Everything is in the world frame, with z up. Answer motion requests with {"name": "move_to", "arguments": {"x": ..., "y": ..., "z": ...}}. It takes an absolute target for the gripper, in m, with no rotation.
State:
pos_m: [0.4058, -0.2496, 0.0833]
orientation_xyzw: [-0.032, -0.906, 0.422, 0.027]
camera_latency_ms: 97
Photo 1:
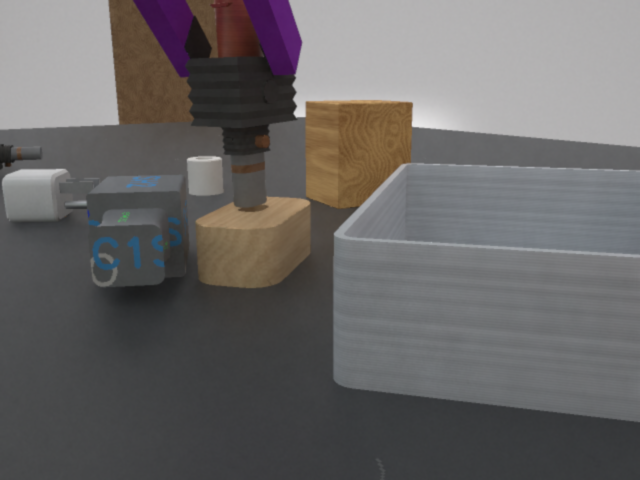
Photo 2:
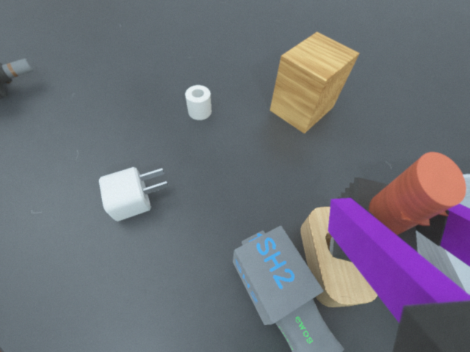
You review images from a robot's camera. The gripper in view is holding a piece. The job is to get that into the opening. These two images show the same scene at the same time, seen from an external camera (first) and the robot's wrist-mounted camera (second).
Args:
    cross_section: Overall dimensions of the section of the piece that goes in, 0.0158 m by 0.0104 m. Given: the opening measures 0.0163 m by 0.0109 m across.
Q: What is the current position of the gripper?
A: [0.4058, -0.2496, 0.0833]

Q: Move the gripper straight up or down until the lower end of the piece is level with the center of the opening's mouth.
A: {"name": "move_to", "arguments": {"x": 0.4058, "y": -0.2496, "z": 0.0809}}
